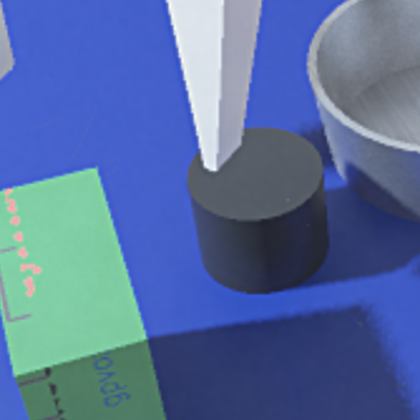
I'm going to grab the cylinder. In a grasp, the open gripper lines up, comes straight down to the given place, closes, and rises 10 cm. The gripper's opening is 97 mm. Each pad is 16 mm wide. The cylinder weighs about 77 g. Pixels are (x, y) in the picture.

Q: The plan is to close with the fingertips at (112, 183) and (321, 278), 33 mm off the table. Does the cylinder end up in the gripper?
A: No.
